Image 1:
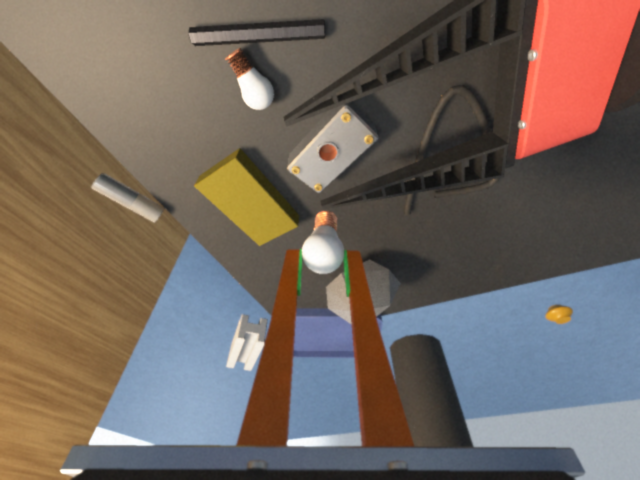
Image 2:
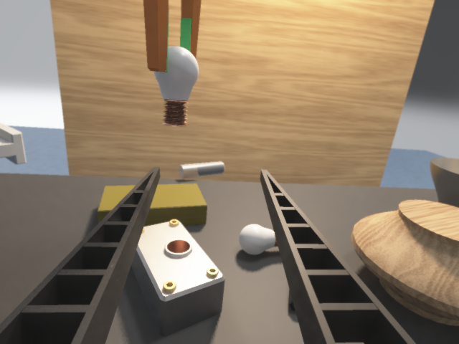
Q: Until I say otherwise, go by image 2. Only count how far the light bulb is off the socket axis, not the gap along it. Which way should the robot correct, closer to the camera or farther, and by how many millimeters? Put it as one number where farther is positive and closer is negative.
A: -3.9 mm
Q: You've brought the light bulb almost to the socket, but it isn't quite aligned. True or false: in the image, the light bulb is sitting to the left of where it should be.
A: True
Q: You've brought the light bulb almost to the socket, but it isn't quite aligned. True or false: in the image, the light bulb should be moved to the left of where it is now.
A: False
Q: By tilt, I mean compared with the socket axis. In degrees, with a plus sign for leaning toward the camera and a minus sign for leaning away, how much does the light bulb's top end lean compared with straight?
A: -5°
